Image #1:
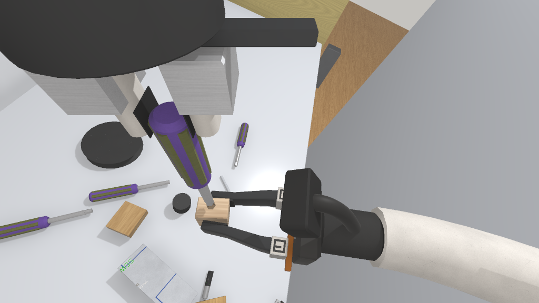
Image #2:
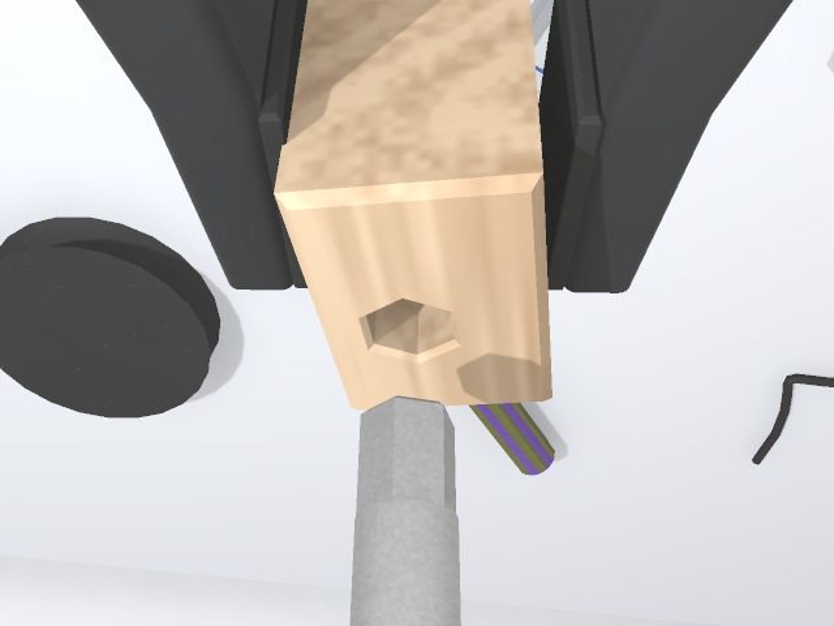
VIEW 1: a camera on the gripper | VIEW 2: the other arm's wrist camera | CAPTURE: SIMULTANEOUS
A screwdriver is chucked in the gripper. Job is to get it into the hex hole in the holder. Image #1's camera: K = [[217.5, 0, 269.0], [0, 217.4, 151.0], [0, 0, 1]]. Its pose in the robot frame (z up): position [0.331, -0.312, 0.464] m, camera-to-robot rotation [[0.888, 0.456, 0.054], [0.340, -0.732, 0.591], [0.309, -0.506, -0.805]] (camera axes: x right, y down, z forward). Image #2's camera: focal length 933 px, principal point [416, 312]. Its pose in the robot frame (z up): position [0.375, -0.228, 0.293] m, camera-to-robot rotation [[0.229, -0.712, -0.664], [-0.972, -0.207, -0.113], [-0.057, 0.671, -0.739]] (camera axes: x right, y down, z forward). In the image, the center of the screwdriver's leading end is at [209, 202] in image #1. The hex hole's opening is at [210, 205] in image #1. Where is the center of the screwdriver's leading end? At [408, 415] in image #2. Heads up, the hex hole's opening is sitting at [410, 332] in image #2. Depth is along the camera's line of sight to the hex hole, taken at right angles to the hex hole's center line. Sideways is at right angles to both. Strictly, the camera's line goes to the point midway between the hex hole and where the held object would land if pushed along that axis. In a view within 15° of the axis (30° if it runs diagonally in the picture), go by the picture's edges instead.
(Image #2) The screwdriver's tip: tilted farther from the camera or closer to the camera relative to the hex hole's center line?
closer

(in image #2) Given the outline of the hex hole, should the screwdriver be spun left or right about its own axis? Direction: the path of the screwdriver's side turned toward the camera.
right

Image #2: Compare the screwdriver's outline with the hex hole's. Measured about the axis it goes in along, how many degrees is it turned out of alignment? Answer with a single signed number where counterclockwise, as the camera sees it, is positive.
+7.1 degrees

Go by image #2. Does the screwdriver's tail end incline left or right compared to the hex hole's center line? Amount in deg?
right, 1.5 deg

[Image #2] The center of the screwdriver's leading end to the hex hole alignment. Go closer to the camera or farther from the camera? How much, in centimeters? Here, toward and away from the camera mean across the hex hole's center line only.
closer, 0.01 cm
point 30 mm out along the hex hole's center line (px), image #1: [207, 195]
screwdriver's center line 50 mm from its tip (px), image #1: [201, 183]
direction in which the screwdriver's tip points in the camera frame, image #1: [-0.09, 0.51, 0.85]
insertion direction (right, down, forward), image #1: [-0.13, 0.53, 0.84]
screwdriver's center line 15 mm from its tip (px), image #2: [406, 579]
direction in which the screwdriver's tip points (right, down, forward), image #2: [0.01, -0.82, 0.58]
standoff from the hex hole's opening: 0.92 cm
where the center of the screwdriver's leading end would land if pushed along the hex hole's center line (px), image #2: [411, 333]
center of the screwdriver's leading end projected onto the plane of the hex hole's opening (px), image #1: [210, 205]
